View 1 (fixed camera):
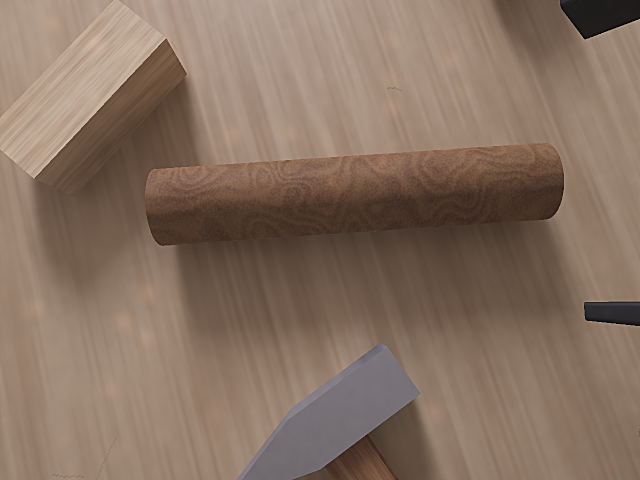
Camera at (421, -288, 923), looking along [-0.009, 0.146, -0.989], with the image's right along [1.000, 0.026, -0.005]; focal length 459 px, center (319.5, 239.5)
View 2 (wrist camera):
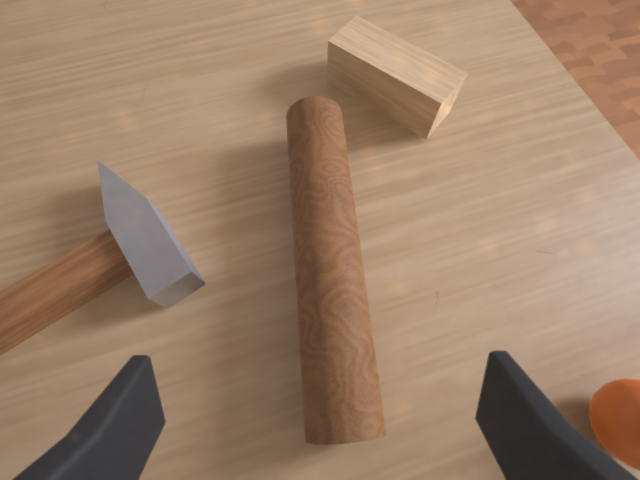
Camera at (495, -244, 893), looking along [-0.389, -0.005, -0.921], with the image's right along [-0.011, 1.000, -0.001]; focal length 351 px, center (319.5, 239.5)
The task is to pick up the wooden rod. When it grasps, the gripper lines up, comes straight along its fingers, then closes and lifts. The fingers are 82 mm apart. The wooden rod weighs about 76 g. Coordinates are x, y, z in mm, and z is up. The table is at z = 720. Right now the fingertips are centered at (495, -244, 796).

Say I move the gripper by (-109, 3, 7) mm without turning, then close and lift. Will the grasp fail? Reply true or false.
true
